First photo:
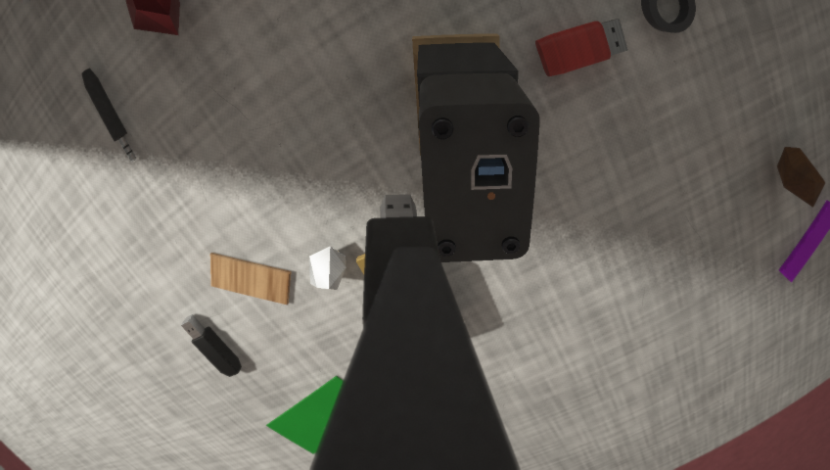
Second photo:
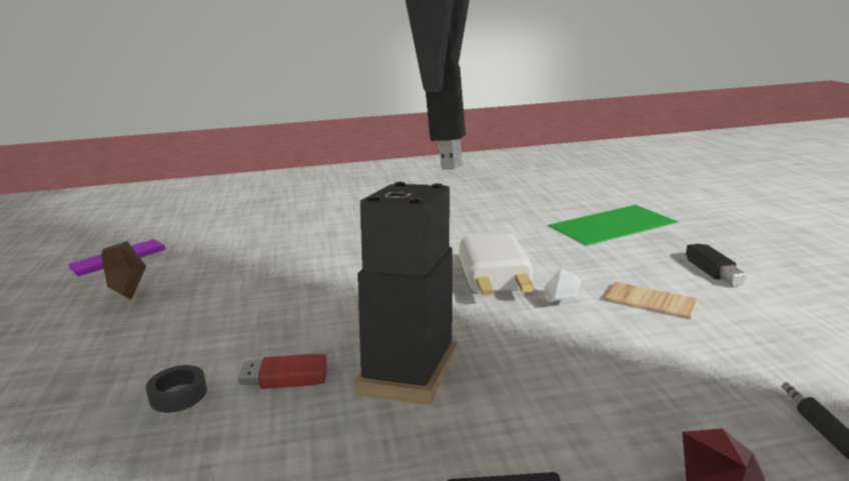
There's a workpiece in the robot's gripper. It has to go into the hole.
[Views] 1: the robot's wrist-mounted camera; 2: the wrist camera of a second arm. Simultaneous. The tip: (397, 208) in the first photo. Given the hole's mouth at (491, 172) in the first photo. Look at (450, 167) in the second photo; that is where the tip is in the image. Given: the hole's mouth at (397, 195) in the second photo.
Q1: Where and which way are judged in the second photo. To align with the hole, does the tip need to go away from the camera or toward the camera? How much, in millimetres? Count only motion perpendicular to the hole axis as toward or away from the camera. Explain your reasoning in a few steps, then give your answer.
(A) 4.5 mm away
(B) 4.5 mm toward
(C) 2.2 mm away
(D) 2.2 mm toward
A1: The second photo: tip at (450, 167), hole at (397, 195)
The first photo: tip at (397, 208), hole at (491, 172)
Let g be the gap along the axis, d the offset away from the second photo's camera, and s the offset to the right in the second photo
s ≈ 22.6 mm
In the second photo it looks 11.0 mm out along the axis: 0.98 g + 0.19 d - 0.01 s = 11.0
In the first photo it looks 1.8 mm out along the axis: 0.47 g + 0.88 d = 1.8
Solving: g = 12.3 mm, d = -4.5 mm
Answer: A
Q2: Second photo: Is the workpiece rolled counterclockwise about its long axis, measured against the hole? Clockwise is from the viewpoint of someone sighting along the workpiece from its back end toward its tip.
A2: no
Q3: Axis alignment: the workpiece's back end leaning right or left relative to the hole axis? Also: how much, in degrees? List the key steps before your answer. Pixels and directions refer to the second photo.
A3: Tip at (450, 167)
30 mm back along its center line: (444, 93)
If it were straight, that would be at (451, 93)
The difference has a component of 7.1 px left
At about 2.49 px/mm, that's 7.1 / 2.49 = 2.9 mm
Its back end leans asin(2.9 / 30) = 6° that way, so its tip points right
Answer: left, 6°
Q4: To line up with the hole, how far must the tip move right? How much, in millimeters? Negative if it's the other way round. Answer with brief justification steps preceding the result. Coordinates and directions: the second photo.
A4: Tip at (450, 167), hole at (397, 195)
Gap along the axis ≈ 12.2 mm
Pushed straight in, it lands at (450, 196)
Its miss has a component of 53.4 px right
Scale that way ≈ 2.37 px/mm
Offset = 53.4 / 2.37 = 22.5 mm
Answer: -22.5
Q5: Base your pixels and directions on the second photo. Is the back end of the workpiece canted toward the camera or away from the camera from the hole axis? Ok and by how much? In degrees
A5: toward, 1°
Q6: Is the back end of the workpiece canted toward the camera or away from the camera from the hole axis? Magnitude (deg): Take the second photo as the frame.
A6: toward, 1°
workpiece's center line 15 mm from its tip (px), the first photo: (400, 245)
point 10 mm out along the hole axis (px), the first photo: (497, 191)
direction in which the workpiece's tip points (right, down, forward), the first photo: [-0.07, -0.53, 0.84]
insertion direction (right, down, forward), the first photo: [0.02, -0.57, 0.82]
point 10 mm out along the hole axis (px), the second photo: (396, 171)
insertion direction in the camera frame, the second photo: [0.00, 0.97, 0.26]
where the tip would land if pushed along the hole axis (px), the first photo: (400, 182)
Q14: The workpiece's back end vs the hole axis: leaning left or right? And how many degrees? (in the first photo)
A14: right, 5°
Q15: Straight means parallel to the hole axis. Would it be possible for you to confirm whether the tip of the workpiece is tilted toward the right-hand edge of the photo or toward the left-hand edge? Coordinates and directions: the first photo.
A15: It is tilted toward the left-hand edge.
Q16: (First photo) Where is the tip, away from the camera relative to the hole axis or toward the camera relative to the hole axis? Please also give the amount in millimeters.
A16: away, 0.7 mm
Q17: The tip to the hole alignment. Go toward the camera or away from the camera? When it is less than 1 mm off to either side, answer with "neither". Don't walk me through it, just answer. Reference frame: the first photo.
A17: neither
